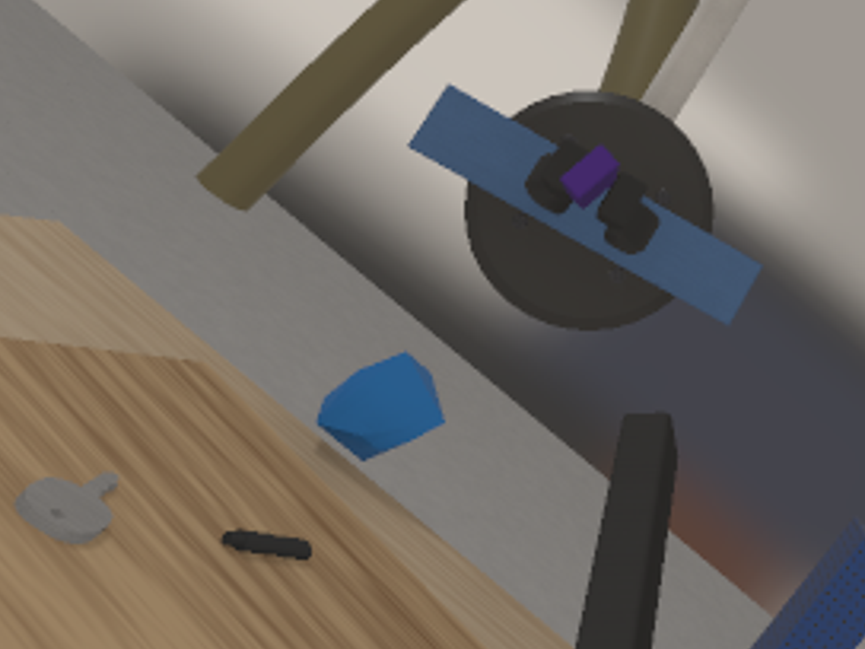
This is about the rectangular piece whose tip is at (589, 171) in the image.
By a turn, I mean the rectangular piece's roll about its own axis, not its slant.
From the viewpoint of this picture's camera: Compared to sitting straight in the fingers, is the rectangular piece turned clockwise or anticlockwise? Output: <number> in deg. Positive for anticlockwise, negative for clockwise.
-18

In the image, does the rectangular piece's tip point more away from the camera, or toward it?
toward

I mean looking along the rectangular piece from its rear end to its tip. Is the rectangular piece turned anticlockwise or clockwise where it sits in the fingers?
anticlockwise
